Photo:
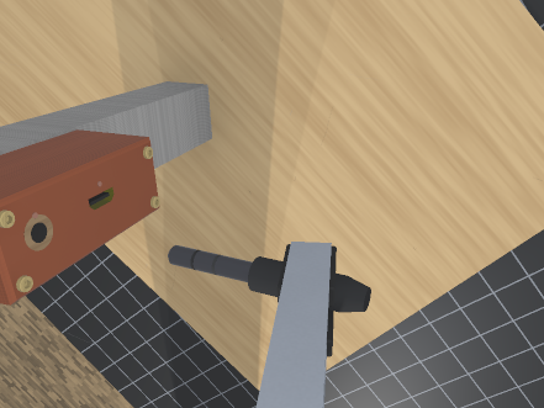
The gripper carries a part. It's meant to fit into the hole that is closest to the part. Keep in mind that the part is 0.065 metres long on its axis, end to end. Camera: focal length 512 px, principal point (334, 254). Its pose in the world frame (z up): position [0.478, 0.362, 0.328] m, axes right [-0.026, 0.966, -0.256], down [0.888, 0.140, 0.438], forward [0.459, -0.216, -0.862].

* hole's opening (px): (39, 232)
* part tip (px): (172, 254)
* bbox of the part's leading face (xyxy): [167, 247, 176, 261]
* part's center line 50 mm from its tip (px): (318, 288)
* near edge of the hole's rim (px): (30, 231)
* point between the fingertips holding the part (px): (311, 276)
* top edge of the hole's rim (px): (41, 222)
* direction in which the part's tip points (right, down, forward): [-0.93, -0.20, 0.30]
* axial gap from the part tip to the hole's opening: 50.6 mm
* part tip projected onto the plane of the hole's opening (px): (37, 233)
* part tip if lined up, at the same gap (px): (173, 253)
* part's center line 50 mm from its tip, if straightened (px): (324, 277)
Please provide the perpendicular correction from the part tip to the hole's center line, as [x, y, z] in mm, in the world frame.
[0.0, 0.0, -0.6]
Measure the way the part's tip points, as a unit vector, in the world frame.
[-0.01, -0.99, -0.11]
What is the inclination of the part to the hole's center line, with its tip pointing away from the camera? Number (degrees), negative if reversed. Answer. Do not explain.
+5
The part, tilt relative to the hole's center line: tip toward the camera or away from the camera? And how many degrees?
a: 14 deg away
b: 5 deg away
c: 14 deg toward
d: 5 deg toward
b
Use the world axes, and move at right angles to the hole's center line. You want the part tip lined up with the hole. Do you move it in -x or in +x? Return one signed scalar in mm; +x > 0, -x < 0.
0.0
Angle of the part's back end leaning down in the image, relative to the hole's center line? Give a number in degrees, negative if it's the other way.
+4
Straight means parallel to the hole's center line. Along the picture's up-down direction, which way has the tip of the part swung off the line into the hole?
Upward
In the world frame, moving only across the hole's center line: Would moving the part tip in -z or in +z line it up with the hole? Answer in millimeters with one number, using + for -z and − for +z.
+0.6
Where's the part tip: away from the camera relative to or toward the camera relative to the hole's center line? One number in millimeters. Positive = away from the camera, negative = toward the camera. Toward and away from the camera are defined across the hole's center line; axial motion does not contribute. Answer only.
-0.5
